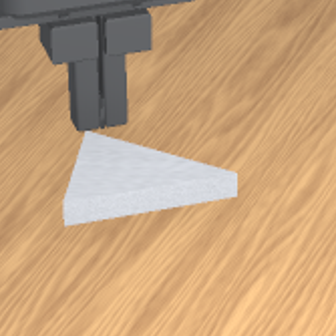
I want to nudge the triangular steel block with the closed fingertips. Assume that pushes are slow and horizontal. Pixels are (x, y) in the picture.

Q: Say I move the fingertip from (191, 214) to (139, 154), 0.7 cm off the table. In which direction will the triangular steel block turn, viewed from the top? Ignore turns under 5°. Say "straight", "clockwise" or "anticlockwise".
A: anticlockwise
